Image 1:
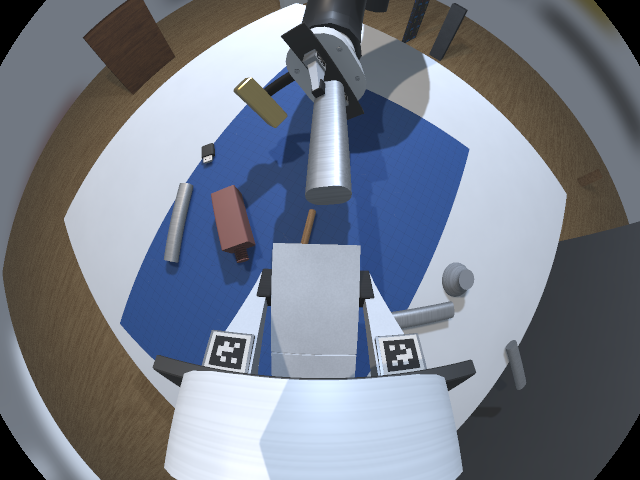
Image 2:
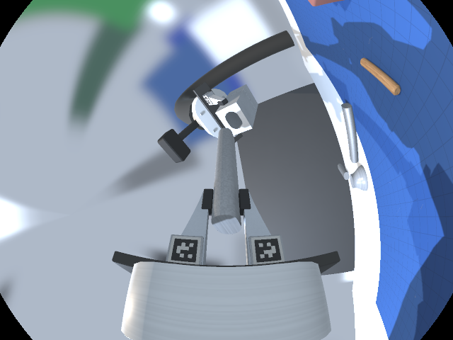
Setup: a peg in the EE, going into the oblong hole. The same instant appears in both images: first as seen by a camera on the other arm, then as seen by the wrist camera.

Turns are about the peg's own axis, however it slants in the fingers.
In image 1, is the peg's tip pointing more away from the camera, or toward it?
toward

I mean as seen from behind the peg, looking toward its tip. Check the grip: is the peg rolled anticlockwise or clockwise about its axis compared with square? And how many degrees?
19° anticlockwise

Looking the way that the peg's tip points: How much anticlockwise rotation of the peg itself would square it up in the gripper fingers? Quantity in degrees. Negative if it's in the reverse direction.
-19

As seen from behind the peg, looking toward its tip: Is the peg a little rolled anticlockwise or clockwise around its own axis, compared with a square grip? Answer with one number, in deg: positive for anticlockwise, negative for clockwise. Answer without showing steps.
19

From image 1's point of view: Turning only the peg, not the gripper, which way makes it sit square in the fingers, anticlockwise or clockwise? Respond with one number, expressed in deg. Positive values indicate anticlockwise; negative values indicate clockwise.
19
